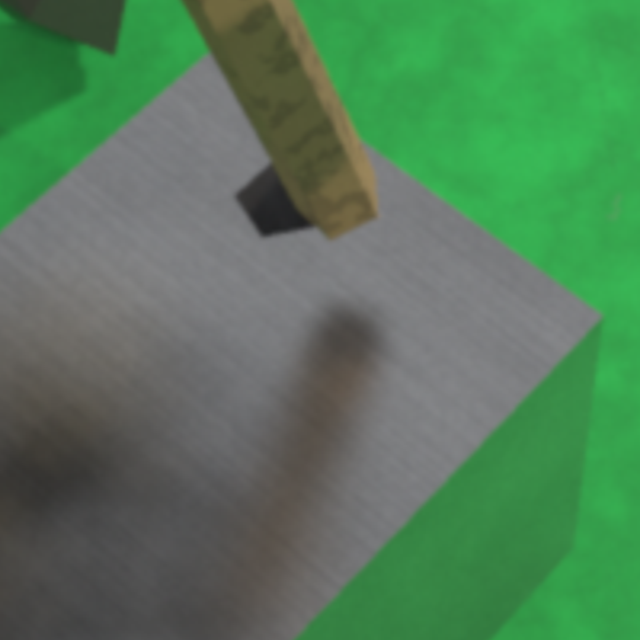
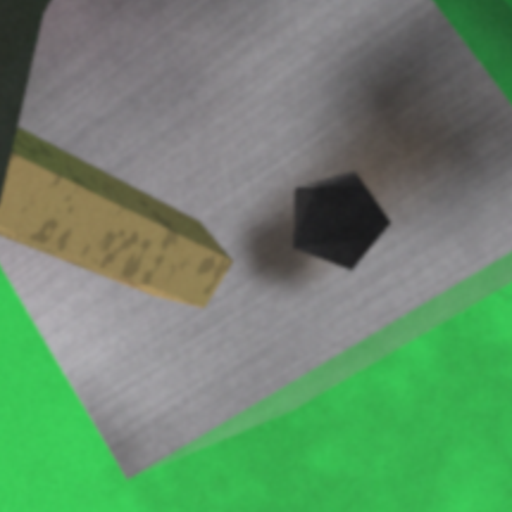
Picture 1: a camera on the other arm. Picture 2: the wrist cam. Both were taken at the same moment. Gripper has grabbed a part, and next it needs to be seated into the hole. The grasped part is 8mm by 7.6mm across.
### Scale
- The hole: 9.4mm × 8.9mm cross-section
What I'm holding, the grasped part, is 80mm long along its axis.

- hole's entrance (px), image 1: (282, 199)
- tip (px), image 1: (341, 200)
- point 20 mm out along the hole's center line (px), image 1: (271, 79)
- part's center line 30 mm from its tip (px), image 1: (251, 27)
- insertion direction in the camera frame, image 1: [-0.01, 0.56, 0.83]
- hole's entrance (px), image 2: (336, 219)
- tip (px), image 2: (188, 266)
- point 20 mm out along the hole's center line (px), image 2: (265, 226)
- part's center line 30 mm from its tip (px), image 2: (33, 195)
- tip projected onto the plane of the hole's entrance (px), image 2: (235, 259)
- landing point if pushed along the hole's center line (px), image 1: (345, 270)
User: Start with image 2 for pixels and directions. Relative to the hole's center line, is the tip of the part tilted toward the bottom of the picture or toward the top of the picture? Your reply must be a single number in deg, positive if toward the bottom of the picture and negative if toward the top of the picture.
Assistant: 13
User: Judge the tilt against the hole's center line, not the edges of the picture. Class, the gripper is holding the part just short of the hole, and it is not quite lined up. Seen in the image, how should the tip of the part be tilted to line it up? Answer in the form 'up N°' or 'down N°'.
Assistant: up 13°
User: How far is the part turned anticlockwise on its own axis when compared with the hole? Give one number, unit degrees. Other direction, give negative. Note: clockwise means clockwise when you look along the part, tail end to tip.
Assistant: 9
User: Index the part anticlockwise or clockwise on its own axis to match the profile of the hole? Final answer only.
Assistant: clockwise
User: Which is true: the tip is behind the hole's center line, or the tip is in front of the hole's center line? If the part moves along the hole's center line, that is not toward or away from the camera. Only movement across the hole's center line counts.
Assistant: behind
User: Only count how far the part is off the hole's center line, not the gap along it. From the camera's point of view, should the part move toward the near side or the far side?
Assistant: Toward the near side.
